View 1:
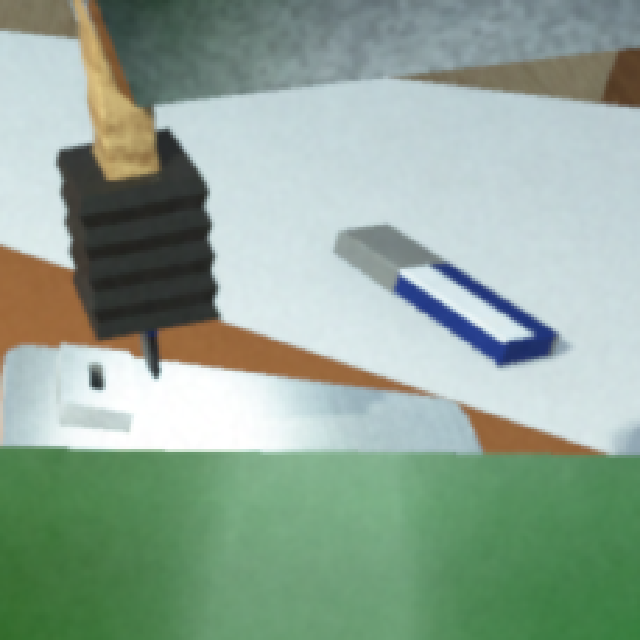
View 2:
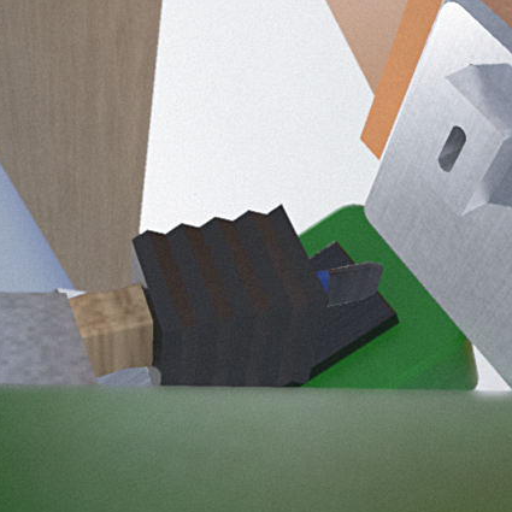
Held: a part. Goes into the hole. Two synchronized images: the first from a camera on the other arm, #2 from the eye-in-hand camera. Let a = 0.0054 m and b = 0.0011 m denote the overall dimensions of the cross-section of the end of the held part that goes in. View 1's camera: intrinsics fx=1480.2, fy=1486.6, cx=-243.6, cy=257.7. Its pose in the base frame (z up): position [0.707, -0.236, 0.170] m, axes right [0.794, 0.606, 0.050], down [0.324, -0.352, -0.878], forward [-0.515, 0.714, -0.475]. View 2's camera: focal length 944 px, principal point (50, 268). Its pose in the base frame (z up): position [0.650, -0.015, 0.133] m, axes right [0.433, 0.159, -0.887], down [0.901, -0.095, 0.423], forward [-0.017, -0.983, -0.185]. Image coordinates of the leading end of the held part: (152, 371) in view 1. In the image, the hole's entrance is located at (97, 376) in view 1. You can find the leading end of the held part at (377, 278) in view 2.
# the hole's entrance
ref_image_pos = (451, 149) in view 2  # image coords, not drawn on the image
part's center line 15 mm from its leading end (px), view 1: (137, 243)
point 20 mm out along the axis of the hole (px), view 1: (126, 221)
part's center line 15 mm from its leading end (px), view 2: (234, 307)
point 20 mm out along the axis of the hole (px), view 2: (273, 237)
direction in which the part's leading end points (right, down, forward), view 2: [0.98, -0.19, 0.07]
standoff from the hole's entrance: 8 mm
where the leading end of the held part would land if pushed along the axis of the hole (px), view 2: (444, 243)
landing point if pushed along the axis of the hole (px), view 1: (139, 436)

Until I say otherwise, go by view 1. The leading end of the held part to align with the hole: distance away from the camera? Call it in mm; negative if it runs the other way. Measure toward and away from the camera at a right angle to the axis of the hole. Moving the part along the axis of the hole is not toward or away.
10

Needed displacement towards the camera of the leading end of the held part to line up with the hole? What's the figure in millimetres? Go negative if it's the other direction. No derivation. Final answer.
-10

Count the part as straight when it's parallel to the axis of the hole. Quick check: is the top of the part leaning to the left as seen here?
Yes.

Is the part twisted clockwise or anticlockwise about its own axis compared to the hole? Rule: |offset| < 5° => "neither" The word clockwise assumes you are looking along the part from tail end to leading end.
anticlockwise

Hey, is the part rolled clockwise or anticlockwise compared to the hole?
anticlockwise

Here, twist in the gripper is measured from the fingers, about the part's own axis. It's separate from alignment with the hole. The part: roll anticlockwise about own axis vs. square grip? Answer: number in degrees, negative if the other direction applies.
-1
